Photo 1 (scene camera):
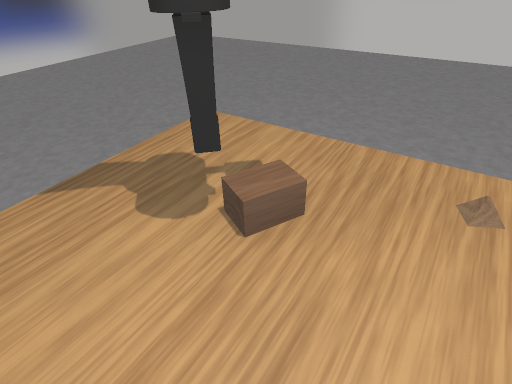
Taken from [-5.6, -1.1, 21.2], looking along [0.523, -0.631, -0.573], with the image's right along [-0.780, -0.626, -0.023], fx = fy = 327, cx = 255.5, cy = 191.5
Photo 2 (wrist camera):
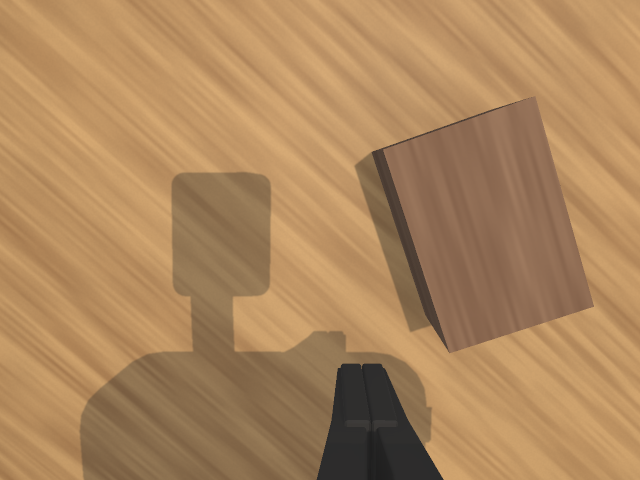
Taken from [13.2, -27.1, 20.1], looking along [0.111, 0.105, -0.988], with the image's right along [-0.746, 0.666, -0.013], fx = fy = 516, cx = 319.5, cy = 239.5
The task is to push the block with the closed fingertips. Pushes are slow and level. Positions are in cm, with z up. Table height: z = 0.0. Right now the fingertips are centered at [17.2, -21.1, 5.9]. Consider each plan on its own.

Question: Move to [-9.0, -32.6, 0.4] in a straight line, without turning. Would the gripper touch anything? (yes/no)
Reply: yes

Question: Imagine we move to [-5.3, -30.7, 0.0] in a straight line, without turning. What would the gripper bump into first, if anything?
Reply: The block

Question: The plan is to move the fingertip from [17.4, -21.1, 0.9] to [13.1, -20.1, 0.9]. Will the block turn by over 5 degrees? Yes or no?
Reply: Yes

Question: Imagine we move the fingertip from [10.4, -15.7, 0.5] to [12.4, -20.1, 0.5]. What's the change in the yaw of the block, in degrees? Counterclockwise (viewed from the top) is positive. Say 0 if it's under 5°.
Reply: -17

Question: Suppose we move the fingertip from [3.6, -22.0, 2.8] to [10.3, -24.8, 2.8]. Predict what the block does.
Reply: It slides, and turns counterclockwise by about 45° (seen from above).

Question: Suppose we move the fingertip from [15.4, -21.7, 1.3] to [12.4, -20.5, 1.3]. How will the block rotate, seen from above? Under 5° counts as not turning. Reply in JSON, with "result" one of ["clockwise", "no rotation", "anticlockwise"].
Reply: {"result": "anticlockwise"}
